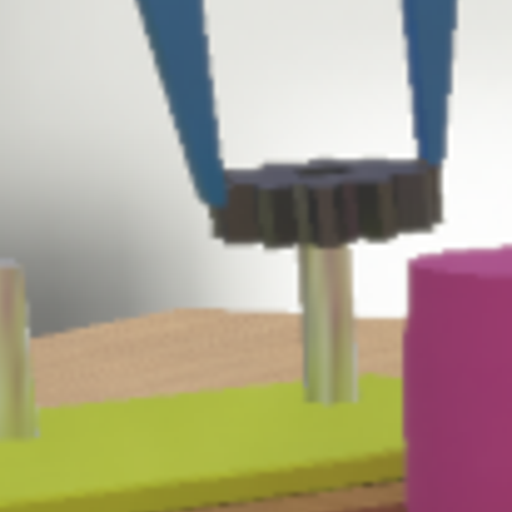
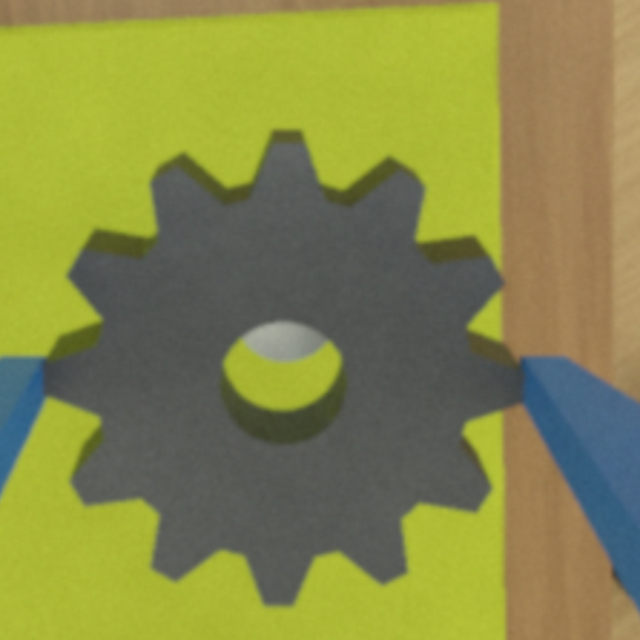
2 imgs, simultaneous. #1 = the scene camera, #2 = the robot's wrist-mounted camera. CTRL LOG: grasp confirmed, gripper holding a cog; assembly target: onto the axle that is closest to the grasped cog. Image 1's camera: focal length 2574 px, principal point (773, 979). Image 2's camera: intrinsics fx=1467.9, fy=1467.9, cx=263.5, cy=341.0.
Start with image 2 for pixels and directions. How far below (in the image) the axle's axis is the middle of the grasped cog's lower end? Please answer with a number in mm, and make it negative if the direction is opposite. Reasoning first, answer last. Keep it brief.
Leading end at (282, 353), axle at (286, 310)
Gap along the axis ≈ 2.8 mm
Pushed straight on, it lands at (279, 347)
Its miss has a component of 37.5 px toward the bottom of the picture
Scale that way ≈ 8.42 px/mm
Offset = 37.5 / 8.42 = 4.5 mm
So: 4.5
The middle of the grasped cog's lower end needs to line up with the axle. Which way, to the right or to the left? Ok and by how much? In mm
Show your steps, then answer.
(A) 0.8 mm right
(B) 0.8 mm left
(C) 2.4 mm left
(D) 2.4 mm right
Leading end at (282, 353), axle at (286, 310)
Gap along the axis ≈ 2.8 mm
Pushed straight on, it lands at (279, 347)
Its miss has a component of 6.8 px to the left
Scale that way ≈ 8.6 px/mm
Offset = 6.8 / 8.6 = 0.8 mm
So: A
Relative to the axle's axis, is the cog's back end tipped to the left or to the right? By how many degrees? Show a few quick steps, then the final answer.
Leading end at (282, 353)
10 mm back along its center line: (283, 377)
If it were straight, that would be at (290, 375)
The difference has a component of 7.3 px to the left
At about 9.24 px/mm, that's 7.3 / 9.24 = 0.8 mm
Its back end leans asin(0.8 / 10) = 5° that way, so its leading end points to the right
So: left, 5°
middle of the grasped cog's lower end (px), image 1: (330, 230)
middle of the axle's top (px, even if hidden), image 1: (323, 242)
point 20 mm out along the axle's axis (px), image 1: (318, 148)
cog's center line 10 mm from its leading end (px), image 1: (325, 183)
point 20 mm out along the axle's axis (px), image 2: (305, 350)
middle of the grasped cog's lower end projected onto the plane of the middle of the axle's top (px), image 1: (330, 244)
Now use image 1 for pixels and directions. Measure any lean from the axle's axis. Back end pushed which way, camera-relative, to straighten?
Away from the camera.
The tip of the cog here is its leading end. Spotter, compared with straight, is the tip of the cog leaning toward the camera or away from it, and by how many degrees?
Away from the camera, 4°
